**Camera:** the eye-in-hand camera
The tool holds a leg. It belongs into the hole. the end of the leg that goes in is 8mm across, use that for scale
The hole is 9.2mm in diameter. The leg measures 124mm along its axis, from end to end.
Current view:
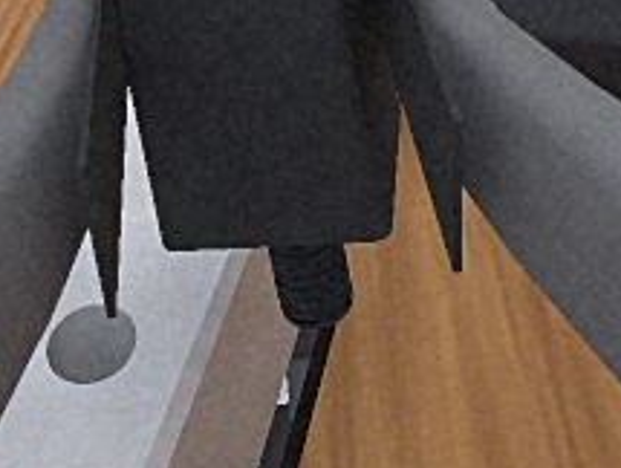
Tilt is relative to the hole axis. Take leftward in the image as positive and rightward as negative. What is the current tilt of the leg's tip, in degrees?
-7°
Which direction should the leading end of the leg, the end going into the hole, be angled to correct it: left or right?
left
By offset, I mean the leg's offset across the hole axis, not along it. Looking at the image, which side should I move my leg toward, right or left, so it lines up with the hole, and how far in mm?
Left, 23.8 mm
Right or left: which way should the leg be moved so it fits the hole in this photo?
left
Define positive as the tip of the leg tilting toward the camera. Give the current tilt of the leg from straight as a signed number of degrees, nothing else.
10
